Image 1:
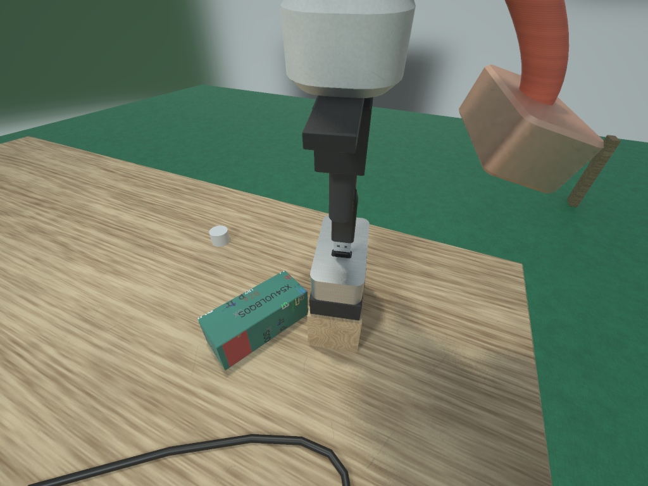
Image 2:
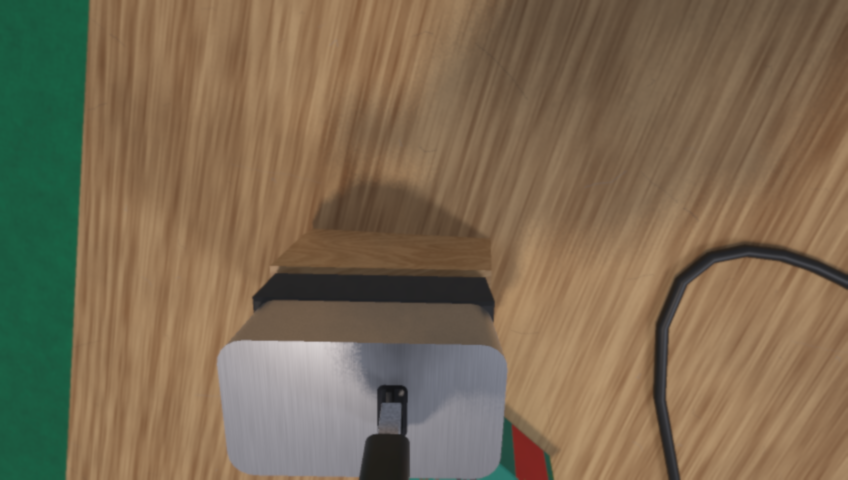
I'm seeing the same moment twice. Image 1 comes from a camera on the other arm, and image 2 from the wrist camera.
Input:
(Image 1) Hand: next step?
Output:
It's lined up and straight, so push it straight in.
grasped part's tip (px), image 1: (342, 249)
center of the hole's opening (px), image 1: (341, 253)
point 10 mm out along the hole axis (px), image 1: (342, 244)
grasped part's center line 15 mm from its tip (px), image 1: (343, 235)
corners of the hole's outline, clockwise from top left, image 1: (333, 250), (350, 251), (349, 257), (332, 255)
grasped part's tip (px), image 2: (391, 424)
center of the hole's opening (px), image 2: (392, 411)
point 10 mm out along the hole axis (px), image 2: (389, 440)
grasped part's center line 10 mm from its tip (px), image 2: (388, 456)
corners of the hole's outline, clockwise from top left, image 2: (381, 388), (403, 389), (402, 433), (381, 433)
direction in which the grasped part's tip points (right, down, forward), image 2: [-0.01, -0.26, 0.96]
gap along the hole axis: 5 mm
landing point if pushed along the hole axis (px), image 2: (392, 411)
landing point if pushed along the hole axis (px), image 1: (341, 253)
